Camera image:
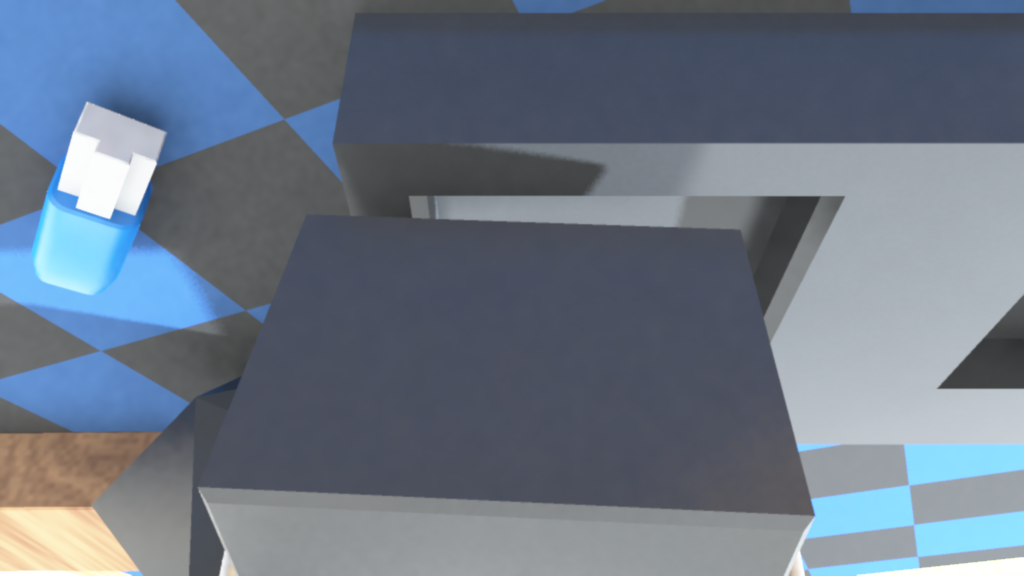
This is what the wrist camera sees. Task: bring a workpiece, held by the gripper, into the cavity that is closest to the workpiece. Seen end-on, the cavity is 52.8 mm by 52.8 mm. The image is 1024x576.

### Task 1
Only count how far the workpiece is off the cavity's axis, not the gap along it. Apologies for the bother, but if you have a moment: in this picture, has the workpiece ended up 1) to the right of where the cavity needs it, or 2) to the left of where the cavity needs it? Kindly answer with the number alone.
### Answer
2

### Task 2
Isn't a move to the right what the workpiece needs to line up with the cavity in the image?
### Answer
Yes

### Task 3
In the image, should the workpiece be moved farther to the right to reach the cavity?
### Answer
Yes

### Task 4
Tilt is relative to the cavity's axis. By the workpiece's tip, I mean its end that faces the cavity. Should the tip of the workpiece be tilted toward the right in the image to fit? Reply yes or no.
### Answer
no

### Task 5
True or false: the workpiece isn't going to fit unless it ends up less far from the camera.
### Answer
False

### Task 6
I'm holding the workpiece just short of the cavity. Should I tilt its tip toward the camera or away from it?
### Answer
Toward the camera.
